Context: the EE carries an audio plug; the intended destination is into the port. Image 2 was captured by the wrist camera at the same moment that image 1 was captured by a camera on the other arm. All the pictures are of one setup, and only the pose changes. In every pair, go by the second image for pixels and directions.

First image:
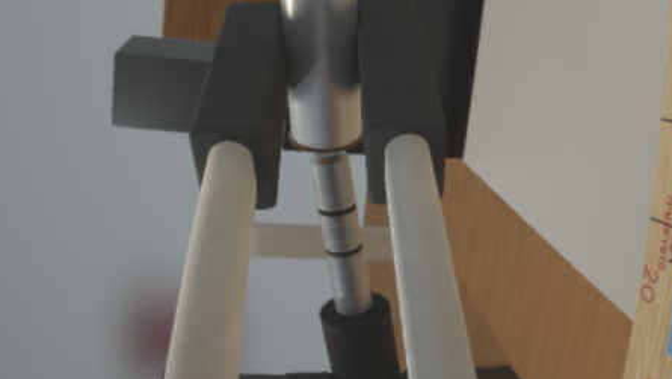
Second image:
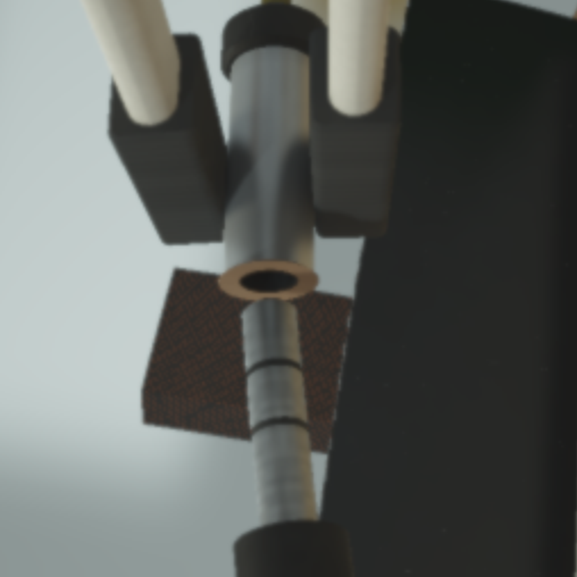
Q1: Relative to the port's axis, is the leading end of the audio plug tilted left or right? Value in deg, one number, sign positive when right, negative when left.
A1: -4
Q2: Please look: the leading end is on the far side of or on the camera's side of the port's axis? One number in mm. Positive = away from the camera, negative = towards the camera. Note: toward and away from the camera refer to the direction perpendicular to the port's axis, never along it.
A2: 0.0
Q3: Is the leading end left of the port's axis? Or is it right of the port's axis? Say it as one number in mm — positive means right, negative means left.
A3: 0.0
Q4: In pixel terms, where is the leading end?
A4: (268, 307)

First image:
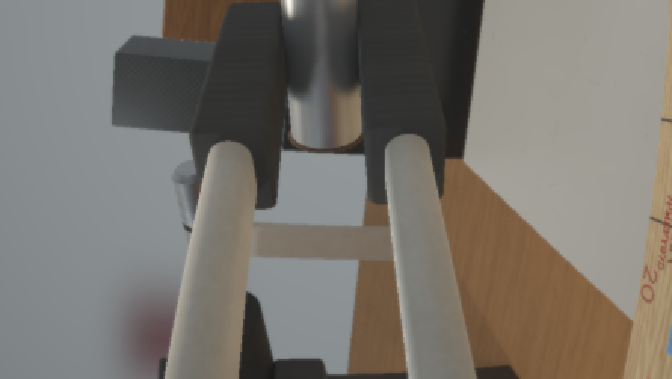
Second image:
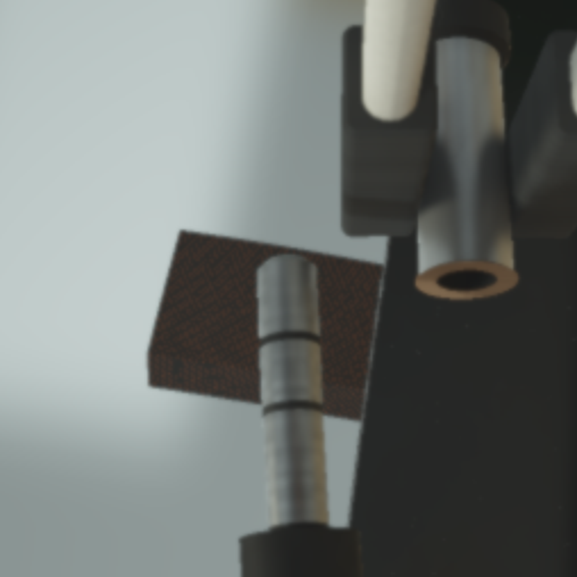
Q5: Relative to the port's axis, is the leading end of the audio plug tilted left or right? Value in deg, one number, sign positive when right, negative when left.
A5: -2
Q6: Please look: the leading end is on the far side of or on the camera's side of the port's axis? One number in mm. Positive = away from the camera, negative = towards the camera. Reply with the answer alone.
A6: -8.9
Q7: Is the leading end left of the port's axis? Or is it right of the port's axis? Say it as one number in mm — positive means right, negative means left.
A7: -20.1
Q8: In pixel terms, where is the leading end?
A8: (286, 262)

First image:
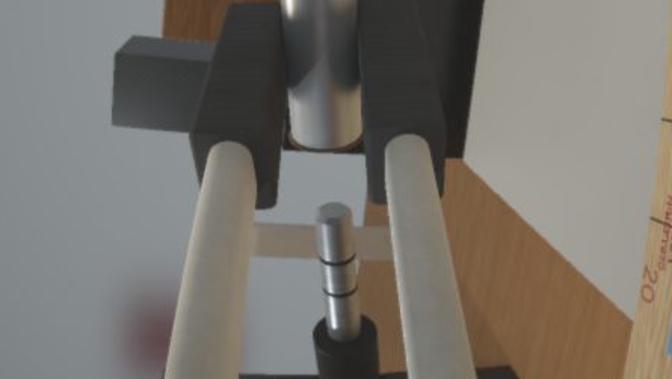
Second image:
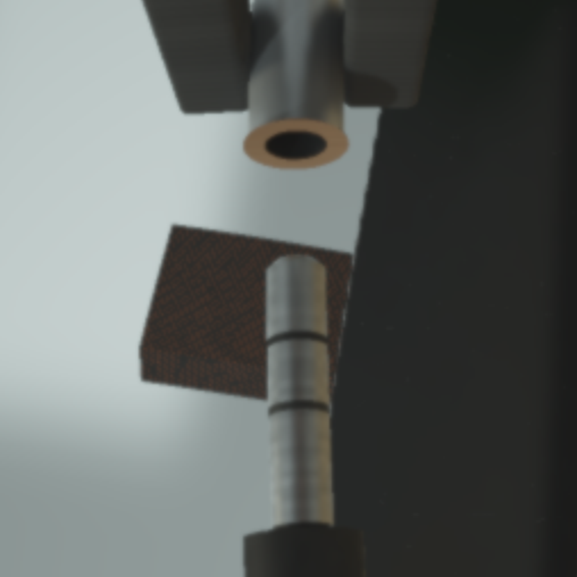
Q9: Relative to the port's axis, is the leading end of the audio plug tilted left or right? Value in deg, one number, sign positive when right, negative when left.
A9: 0
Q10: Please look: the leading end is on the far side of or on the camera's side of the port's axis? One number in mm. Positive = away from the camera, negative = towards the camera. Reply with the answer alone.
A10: -0.1
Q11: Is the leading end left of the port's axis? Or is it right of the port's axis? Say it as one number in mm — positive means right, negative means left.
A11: +0.1
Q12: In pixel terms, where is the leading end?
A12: (296, 262)
